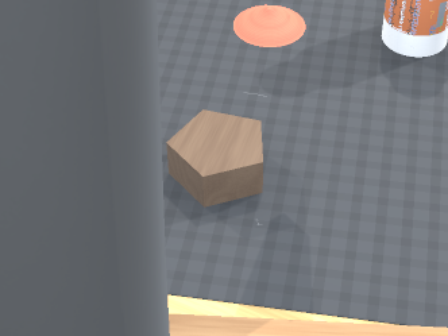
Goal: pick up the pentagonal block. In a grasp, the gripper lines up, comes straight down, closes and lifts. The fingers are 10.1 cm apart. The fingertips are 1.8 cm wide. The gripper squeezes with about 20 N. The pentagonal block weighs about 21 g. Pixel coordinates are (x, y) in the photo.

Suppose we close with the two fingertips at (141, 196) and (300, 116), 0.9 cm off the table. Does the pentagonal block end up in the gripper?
Yes.
